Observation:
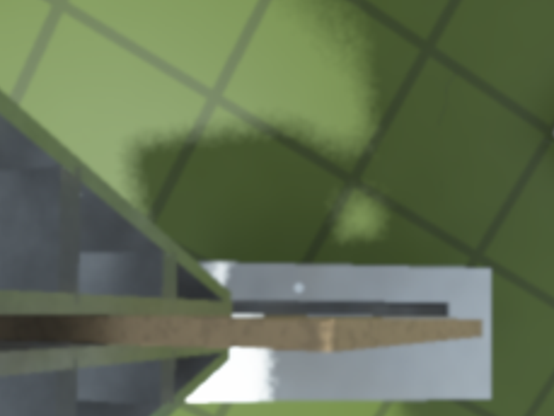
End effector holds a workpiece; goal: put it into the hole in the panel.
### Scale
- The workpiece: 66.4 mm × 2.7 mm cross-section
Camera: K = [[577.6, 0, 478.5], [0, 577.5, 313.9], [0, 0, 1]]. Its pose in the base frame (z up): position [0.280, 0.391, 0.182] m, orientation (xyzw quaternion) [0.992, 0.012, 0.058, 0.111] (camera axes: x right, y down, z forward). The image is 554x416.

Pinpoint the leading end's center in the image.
x=295, y=324

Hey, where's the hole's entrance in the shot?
x=298, y=307

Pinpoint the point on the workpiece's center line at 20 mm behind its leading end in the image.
x=209, y=325

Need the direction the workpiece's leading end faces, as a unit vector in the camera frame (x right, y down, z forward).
[0.29, 0.01, 0.96]

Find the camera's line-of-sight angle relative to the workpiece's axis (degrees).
34

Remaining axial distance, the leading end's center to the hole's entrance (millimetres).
Can't tell exactly when looking along the axis: about 25 to 40 mm. A look from the side would help.

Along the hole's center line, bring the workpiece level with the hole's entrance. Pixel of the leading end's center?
x=323, y=326

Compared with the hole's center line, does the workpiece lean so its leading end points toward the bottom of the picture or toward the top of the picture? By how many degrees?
1° up

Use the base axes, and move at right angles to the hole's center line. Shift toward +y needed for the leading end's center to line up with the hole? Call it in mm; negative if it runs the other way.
3.9

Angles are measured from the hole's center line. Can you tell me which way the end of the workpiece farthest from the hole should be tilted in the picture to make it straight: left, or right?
Right

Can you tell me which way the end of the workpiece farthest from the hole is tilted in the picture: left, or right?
Left

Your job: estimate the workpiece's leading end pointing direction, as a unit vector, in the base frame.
[0.40, -0.21, -0.89]

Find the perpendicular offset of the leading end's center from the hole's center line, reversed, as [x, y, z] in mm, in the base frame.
[-5.5, 3.9, -1.0]

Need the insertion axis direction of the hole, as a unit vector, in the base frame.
[0.00, -0.25, -0.97]

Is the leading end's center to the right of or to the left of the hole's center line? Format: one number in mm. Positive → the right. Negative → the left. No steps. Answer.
5.5

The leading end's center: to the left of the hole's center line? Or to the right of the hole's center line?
right

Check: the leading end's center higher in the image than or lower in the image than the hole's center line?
lower

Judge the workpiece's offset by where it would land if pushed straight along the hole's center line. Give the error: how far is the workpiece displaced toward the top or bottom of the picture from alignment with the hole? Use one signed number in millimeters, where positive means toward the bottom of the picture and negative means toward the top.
+4.1 mm

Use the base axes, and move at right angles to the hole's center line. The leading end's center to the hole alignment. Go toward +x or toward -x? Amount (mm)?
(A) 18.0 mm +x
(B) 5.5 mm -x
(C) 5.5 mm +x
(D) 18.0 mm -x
B
